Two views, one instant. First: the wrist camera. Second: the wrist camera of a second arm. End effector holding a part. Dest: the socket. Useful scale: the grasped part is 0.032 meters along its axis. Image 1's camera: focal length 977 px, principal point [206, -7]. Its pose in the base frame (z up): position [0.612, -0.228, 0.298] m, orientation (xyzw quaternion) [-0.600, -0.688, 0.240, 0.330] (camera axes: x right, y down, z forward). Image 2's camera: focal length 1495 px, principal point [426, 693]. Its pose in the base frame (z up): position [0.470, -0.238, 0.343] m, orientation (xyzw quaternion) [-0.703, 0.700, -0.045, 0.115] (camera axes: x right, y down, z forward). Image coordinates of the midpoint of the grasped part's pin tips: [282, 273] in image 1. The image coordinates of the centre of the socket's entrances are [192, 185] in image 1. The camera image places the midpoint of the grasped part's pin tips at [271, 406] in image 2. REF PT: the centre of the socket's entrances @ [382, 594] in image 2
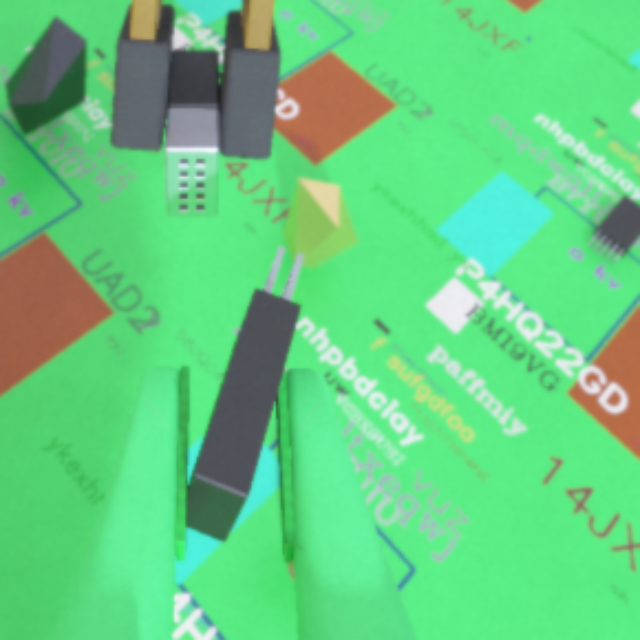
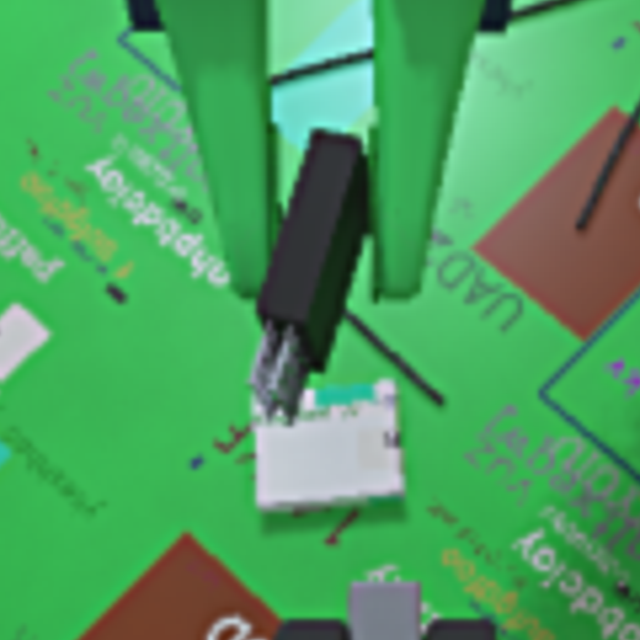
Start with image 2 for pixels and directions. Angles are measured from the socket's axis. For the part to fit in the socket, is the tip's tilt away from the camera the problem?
No
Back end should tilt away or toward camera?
toward
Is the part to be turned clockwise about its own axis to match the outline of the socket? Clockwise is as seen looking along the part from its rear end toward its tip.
No
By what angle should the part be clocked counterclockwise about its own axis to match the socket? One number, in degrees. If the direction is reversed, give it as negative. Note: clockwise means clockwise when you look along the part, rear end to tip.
10
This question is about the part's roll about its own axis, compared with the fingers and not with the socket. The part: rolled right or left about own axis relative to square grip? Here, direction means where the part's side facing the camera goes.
Left
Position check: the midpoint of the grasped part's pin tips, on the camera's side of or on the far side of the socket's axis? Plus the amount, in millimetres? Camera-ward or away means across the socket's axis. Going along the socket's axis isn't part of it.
6.6 mm to the camera's side
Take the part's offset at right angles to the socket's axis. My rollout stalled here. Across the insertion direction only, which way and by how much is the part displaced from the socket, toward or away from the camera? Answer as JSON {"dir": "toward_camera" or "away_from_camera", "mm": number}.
{"dir": "toward_camera", "mm": 6.6}
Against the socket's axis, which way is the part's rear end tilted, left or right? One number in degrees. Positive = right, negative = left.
17
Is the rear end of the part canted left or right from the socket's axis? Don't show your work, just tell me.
Right
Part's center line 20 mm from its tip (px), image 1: [240, 411]
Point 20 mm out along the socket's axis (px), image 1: [188, 296]
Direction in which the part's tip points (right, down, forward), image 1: [0.30, -0.60, 0.74]
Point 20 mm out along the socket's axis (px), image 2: [378, 430]
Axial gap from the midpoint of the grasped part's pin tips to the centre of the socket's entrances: 20.8 mm
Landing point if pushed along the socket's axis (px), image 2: [273, 583]
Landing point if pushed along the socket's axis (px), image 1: [275, 157]
